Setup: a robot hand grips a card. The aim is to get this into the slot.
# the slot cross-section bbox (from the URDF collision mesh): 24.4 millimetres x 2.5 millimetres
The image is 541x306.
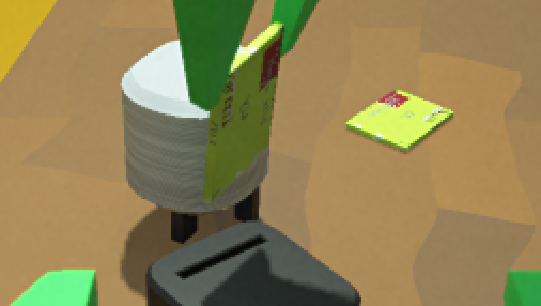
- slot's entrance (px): [222, 256]
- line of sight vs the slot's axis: 52.6 deg
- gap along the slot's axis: 21 mm
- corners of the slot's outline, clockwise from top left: [176, 272], [260, 235], [266, 240], [183, 278]
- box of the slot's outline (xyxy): [176, 235, 266, 278]
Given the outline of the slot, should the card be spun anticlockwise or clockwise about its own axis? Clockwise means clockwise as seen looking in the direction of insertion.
clockwise
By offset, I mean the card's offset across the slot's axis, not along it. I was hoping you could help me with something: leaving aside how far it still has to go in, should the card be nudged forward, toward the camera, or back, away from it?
forward
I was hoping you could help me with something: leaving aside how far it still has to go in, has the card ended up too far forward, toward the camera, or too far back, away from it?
back
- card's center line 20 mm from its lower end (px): [244, 99]
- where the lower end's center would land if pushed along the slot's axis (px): [234, 250]
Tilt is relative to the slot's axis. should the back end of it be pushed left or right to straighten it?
left
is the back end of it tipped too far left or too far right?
right
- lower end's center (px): [236, 172]
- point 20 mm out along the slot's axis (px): [224, 183]
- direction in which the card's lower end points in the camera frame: [-0.10, 0.65, 0.75]
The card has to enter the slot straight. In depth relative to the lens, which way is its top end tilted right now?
Toward the lens
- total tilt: 9.1 deg
